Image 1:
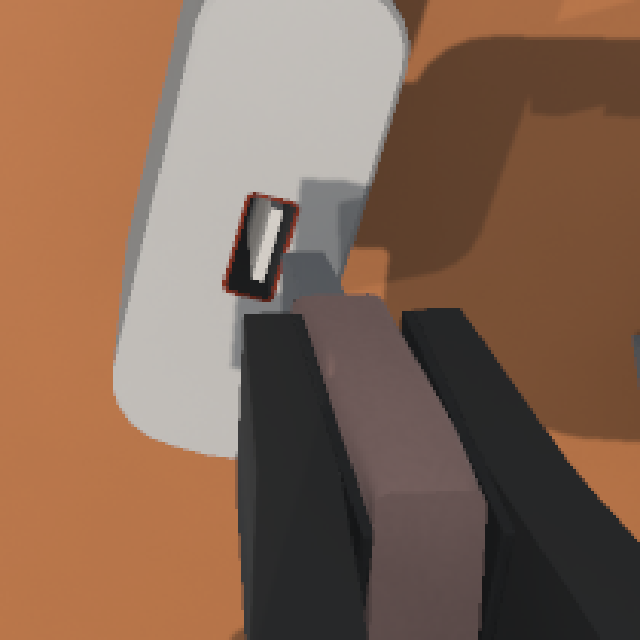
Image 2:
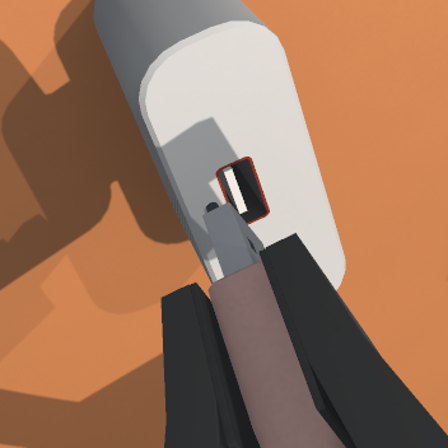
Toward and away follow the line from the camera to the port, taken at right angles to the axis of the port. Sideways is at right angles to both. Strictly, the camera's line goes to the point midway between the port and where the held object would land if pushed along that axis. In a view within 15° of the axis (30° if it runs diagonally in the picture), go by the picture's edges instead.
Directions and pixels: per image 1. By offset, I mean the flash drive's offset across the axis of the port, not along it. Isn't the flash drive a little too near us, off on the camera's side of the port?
No
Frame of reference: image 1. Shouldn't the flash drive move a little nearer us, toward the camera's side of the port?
Yes
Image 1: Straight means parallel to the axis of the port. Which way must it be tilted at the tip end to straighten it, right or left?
right
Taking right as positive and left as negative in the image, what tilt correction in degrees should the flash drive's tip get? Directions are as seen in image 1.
8.6°
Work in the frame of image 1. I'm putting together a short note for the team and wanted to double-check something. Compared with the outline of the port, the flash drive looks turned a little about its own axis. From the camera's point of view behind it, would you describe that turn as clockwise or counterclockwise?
Counterclockwise
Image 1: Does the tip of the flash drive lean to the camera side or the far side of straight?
It leans to the far side, by 2.2°.
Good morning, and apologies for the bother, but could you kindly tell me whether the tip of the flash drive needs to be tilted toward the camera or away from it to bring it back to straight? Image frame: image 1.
Toward
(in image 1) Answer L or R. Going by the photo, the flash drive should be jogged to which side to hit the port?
L
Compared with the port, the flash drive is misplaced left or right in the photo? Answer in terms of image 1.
Right
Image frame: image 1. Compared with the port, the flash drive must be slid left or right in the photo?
Left
